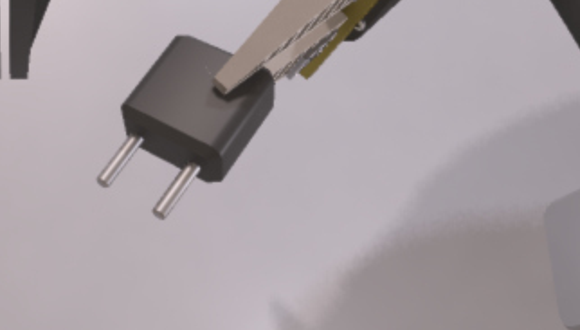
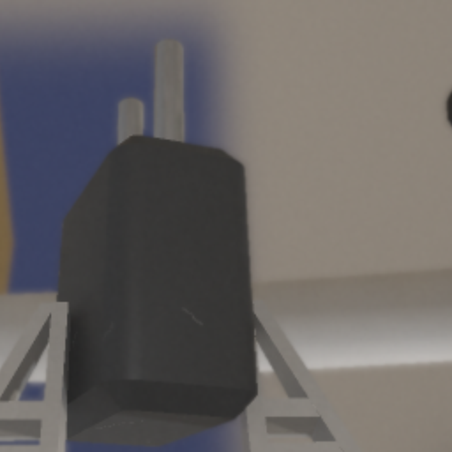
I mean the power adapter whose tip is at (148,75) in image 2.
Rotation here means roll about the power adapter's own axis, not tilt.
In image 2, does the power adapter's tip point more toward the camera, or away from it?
Away
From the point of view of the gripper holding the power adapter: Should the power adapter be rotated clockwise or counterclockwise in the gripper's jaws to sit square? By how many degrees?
19° counterclockwise
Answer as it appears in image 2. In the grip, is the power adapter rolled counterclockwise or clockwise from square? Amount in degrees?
19° clockwise
